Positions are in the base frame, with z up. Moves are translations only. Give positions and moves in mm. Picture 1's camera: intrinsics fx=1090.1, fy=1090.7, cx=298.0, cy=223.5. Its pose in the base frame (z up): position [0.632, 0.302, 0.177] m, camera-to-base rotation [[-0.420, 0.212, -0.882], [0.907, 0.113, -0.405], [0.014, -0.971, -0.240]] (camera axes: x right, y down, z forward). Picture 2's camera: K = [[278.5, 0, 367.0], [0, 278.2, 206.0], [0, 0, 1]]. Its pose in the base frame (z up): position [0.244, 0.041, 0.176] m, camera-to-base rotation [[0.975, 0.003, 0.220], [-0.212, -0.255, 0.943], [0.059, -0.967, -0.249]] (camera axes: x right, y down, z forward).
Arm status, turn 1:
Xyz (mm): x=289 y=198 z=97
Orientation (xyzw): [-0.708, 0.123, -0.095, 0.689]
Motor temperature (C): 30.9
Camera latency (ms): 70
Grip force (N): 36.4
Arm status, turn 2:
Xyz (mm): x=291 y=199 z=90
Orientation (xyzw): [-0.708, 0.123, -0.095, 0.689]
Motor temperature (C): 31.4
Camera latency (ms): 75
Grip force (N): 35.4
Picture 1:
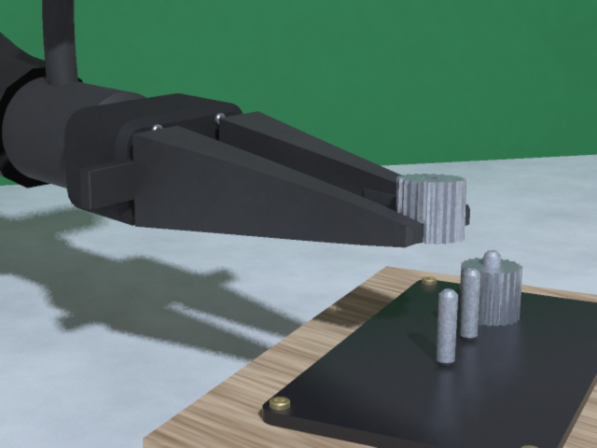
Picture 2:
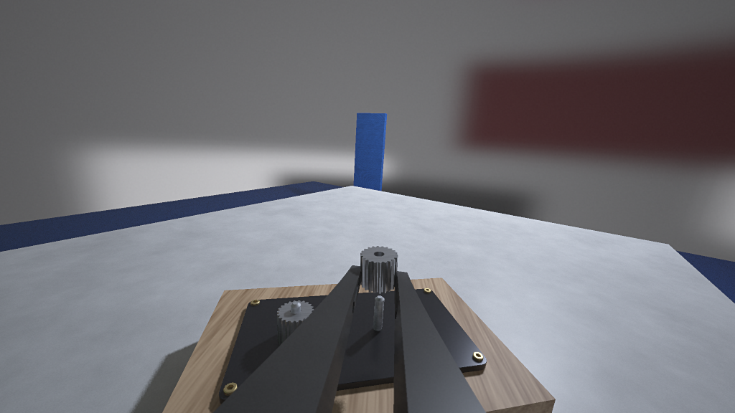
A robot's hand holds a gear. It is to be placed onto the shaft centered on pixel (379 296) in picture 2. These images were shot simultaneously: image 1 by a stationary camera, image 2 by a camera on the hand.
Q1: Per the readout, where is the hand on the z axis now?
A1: 90
